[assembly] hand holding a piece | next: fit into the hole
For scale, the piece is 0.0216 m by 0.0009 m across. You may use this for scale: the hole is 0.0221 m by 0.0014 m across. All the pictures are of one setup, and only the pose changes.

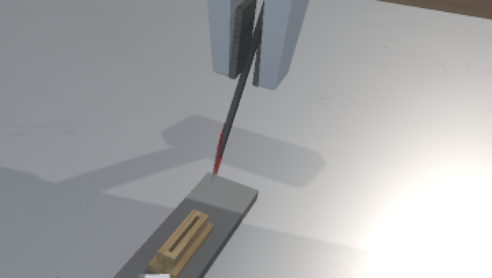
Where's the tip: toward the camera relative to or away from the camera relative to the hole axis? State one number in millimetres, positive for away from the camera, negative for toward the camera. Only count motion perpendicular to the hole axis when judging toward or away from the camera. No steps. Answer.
1
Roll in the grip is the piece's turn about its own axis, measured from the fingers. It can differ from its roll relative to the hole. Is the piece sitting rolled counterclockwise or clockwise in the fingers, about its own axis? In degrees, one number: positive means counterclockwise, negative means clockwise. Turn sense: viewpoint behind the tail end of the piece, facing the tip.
20
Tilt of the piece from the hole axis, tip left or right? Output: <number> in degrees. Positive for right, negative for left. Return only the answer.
-7
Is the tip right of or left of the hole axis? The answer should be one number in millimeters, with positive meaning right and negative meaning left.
7
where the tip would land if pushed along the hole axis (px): (204, 233)

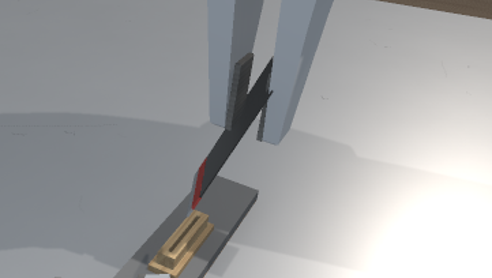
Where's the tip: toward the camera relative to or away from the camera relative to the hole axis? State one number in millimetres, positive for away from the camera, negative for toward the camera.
5
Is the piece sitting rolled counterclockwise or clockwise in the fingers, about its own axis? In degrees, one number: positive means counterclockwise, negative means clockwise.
21
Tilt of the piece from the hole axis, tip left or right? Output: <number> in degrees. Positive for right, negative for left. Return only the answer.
-20
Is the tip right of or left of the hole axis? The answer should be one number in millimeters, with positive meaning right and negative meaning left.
1
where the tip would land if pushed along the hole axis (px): (187, 224)

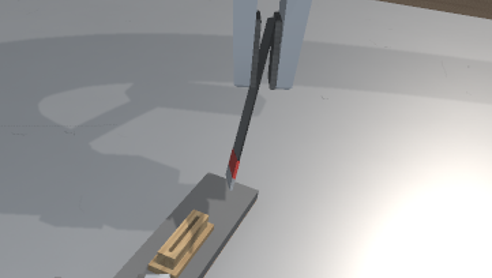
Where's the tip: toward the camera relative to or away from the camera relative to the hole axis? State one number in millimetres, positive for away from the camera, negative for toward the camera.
1
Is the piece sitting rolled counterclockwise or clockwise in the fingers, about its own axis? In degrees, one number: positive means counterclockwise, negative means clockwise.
3
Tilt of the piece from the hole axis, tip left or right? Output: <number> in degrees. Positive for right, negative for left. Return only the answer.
-6
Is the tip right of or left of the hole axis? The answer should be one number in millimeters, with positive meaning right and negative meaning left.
12
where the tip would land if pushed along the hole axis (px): (219, 235)

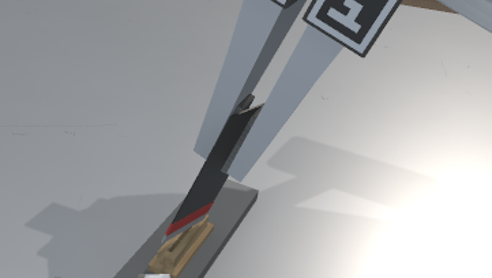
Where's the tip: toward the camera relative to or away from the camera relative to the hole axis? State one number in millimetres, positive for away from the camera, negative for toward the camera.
-2
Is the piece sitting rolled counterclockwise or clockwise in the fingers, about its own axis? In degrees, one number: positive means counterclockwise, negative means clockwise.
-16
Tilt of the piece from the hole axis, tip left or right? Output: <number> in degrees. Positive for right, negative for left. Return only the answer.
-16
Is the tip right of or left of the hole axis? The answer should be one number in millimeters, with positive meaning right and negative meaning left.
-1
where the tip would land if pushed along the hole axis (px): (182, 236)

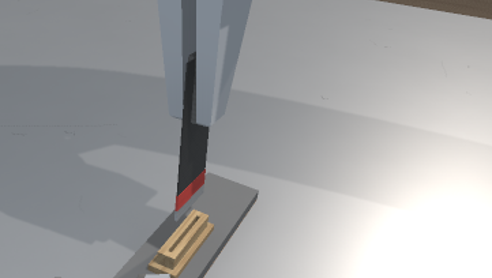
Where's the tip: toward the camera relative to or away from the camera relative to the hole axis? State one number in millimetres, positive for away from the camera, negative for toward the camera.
6
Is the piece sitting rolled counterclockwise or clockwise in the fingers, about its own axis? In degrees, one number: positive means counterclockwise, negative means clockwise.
0
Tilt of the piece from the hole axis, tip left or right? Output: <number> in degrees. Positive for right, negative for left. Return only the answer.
2
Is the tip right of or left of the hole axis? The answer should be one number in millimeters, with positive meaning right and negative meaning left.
0
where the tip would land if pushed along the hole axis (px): (187, 221)

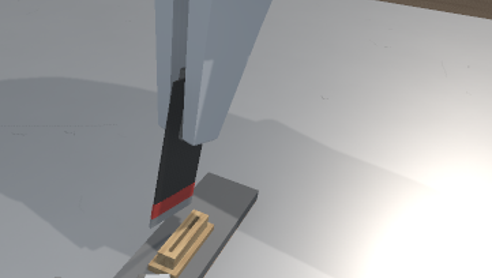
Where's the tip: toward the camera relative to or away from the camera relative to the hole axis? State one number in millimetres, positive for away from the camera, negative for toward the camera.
7
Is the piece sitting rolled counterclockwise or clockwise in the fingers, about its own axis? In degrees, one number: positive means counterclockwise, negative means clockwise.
5
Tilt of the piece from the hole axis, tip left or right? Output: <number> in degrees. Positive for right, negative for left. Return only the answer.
-3
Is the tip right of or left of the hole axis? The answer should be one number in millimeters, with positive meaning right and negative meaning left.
-6
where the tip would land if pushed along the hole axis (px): (170, 218)

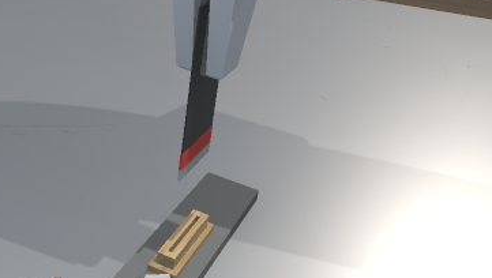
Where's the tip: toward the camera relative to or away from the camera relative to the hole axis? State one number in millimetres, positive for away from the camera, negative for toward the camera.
0
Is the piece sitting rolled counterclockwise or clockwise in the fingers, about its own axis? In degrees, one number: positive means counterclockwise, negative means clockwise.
0
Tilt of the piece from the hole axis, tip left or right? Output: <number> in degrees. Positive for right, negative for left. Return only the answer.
0
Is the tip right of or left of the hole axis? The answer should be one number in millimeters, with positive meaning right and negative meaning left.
0
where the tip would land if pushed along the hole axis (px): (184, 232)

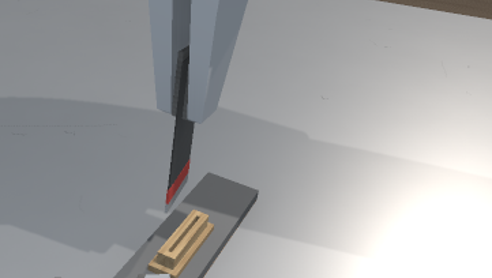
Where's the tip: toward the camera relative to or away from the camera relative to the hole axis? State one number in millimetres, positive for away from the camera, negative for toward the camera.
10
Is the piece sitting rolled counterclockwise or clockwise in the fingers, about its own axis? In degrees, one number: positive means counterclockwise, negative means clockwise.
8
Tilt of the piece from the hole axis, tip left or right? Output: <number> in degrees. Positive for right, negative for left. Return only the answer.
0
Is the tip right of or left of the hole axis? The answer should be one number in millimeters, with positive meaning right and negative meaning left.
-5
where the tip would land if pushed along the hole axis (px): (174, 213)
